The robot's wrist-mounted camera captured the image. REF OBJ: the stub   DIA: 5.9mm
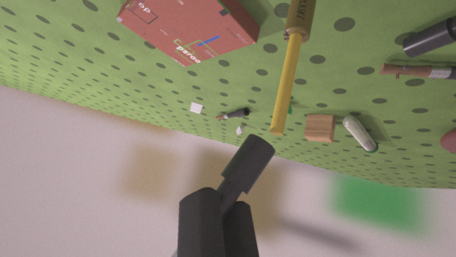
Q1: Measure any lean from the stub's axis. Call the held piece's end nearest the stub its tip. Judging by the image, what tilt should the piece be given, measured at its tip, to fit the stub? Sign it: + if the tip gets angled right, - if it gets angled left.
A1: -21°

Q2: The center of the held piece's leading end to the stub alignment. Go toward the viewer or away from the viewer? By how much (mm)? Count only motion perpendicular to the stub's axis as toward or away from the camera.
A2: away, 0.9 mm

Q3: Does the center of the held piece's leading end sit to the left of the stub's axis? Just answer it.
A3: yes

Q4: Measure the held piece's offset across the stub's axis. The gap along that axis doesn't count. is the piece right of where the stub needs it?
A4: no
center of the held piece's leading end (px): (262, 143)
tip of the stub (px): (276, 133)
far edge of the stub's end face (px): (275, 135)
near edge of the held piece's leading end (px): (263, 138)
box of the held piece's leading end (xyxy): [249, 133, 275, 152]
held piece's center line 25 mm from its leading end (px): (228, 192)
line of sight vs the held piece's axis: 76°
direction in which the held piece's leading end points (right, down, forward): [0.59, -0.78, 0.21]
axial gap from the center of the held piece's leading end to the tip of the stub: 5.6 mm
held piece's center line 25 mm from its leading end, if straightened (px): (249, 202)
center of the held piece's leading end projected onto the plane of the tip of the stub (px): (265, 130)
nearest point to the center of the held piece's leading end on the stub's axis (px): (273, 146)
